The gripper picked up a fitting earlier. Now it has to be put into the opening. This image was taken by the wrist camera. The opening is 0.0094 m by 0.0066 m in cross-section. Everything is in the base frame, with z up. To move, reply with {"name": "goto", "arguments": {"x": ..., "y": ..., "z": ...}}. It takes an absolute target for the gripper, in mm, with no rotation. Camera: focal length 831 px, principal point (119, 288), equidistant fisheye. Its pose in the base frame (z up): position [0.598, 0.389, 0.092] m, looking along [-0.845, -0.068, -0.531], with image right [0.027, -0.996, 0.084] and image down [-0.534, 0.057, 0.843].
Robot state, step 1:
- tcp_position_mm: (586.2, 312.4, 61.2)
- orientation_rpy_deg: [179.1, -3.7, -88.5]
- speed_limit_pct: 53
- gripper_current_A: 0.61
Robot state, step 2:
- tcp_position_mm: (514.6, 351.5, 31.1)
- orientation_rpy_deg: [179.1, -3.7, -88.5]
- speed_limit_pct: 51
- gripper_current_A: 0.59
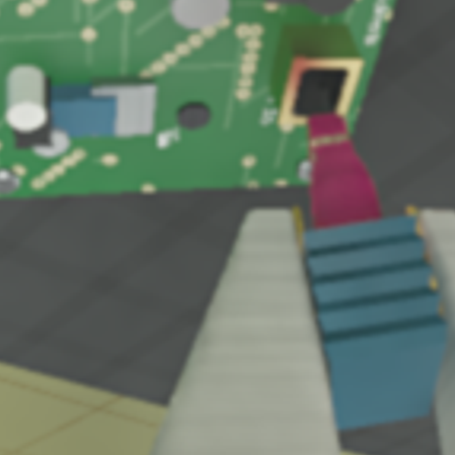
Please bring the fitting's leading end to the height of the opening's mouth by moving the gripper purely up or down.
{"name": "goto", "arguments": {"x": 514.6, "y": 351.5, "z": 28.1}}

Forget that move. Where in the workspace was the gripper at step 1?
(586.2, 312.4, 61.2)
